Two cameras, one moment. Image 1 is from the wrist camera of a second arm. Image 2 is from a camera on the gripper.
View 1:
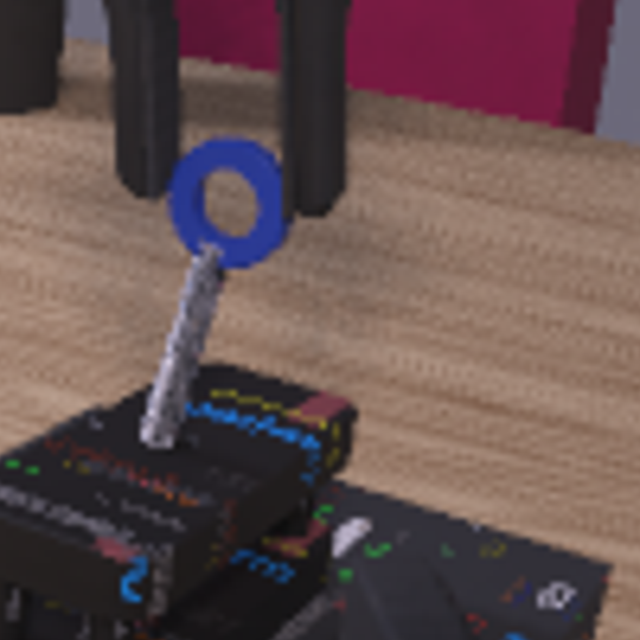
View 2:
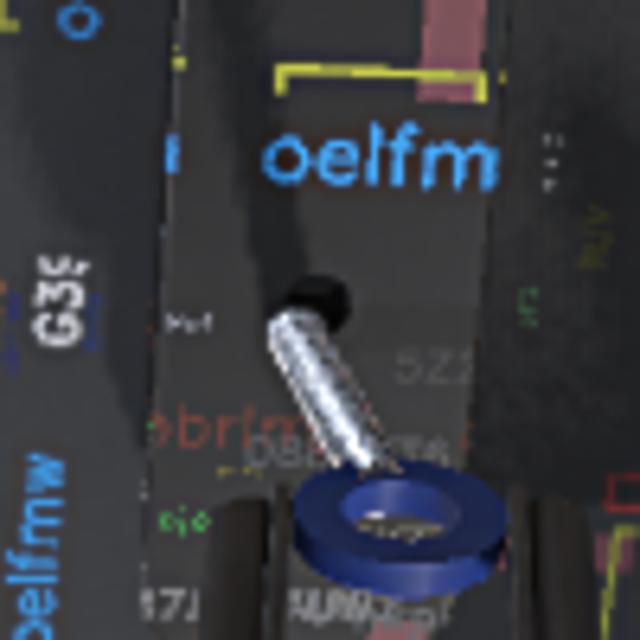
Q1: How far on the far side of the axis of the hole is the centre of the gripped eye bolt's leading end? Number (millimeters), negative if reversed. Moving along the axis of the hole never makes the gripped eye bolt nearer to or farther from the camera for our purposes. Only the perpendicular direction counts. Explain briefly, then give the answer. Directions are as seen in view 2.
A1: View 2: tip at x=295, y=331, hole at x=318, y=305
View 1: tip at x=155, y=439, hole at x=176, y=442
Let g be the gap along the axis, d the offset away from view 2's camera, and s the offset to the right in view 2
s ≈ -1.9 mm
In view 2 it looks 1.6 mm out along the axis: 0.41 g + 0.91 d + 0.01 s = 1.6
In view 1 it looks 0.0 mm out along the axis: 0.93 g - 0.37 d - 0.09 s = 0.0
Solving: g = 0.4 mm, d = 1.6 mm
Answer: 1.6

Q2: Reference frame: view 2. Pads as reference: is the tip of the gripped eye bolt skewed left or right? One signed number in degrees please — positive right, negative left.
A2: -16

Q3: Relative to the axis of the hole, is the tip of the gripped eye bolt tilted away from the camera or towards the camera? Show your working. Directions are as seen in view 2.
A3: Tip at x=295, y=331
30 mm back along its center line: x=407, y=540
If it were straight, that would be at x=320, y=538
The difference has a component of 20.2 px away from the camera
At about 14.4 px/mm, that's 20.2 / 14.4 = 1.4 mm
Its rear end leans asin(1.4 / 30) = 3° that way, so its tip points towards the camera
Answer: Towards

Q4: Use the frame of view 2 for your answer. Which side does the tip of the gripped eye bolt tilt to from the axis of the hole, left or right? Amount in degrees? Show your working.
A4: Tip at x=295, y=331
30 mm back along its center line: x=407, y=540
If it were straight, that would be at x=320, y=538
The difference has a component of 86.2 px right
At about 16.36 px/mm, that's 86.2 / 16.36 = 5.3 mm
Its rear end leans asin(5.3 / 30) = 10° that way, so its tip points left
Answer: 10 degrees left

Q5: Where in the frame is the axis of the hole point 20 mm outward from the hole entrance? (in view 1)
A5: x=199, y=267

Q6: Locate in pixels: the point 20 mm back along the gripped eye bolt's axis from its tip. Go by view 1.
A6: x=208, y=275

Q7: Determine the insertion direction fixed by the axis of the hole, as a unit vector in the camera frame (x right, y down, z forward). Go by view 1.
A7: [-0.08, 0.95, 0.30]

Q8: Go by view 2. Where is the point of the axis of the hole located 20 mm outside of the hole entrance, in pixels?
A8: x=336, y=432

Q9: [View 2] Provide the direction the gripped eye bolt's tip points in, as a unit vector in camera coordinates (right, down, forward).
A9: [-0.33, -0.32, 0.89]

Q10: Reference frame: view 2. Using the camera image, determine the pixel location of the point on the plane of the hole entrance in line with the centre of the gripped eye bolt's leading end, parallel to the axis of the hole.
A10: x=294, y=329

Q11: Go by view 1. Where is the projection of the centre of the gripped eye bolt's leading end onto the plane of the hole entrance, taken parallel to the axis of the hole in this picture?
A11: x=155, y=443
